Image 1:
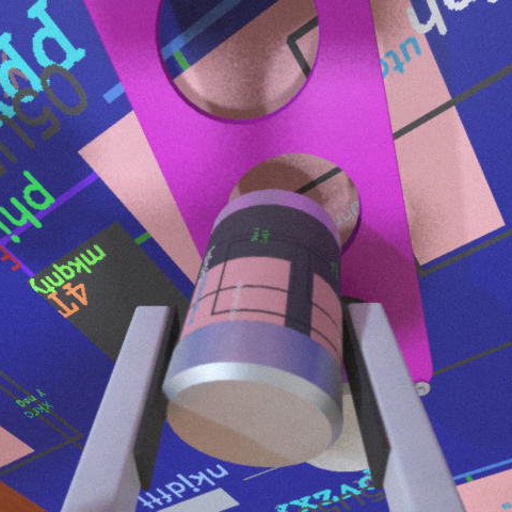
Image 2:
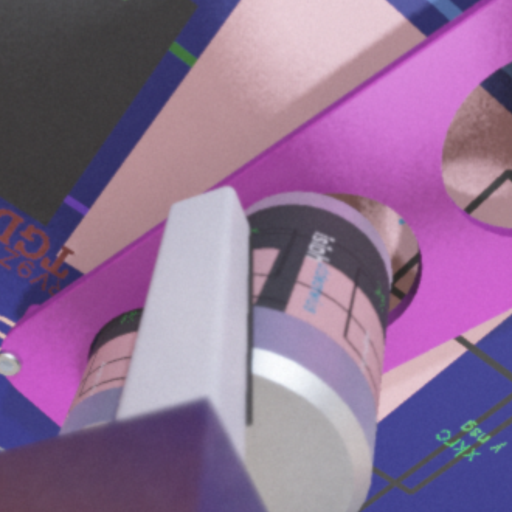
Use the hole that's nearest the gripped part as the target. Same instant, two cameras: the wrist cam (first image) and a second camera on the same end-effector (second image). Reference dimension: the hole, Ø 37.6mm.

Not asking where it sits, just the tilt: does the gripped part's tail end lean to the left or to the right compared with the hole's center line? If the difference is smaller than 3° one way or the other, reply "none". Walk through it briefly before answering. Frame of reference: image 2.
Leading end at [305, 268]
30 mm back along its center line: [276, 349]
If it were straight, that would be at [310, 359]
The difference has a component of 32.8 px to the left
At about 5.97 px/mm, that's 32.8 / 5.97 = 5.5 mm
Its tail end leans asin(5.5 / 30) = 11° that way, so its leading end points to the right
Answer: Left
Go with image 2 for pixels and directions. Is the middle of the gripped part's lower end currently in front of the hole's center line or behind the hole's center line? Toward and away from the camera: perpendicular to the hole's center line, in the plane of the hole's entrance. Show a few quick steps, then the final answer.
Image 2: leading end at [305, 268], hole at [332, 273]
Image 1: leading end at [276, 239], hole at [293, 219]
Let g be the gap along the axis, d the offset away from image 2's camera, and s the offset to the right in image 2
s ≈ -5.7 mm
In image 2 it looks -1.7 mm out along the axis: 0.52 g + 0.85 d + 0.03 s = -1.7
In image 1 it looks -5.4 mm across the axis (right is positive): 0.94 d + 0.33 s = -5.4
Solving: g = 3.2 mm, d = -3.7 mm
Answer: In front
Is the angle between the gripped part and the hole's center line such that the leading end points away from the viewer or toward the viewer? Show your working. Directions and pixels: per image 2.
Leading end at [305, 268]
30 mm back along its center line: [276, 349]
If it were straight, that would be at [310, 359]
The difference has a component of 10.3 px toward the viewer
At about 4.76 px/mm, that's 10.3 / 4.76 = 2.2 mm
Its tail end leans asin(2.2 / 30) = 4° that way, so its leading end points away from the viewer
Answer: Away
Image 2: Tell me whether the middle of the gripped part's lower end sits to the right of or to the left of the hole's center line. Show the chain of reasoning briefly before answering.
Leading end at [305, 268], hole at [332, 273]
Gap along the axis ≈ 3.2 mm
Pushed straight in, it lands at [304, 260]
Its miss has a component of 26.8 px to the left
Scale that way ≈ 4.73 px/mm
Offset = 26.8 / 4.73 = 5.7 mm
Answer: Left
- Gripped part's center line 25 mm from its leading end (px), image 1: [266, 304]
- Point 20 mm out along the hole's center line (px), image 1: [297, 256]
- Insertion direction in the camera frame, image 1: [0.03, -0.54, 0.84]
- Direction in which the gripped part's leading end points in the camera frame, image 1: [0.14, -0.67, 0.73]
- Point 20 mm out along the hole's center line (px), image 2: [339, 328]
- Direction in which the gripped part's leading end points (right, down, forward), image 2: [0.24, -0.45, 0.86]
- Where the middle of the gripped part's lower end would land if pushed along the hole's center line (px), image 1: [275, 234]
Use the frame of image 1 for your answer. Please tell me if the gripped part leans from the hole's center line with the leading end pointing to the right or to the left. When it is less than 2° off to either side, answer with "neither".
Right
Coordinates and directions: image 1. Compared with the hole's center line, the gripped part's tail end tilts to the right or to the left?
Left
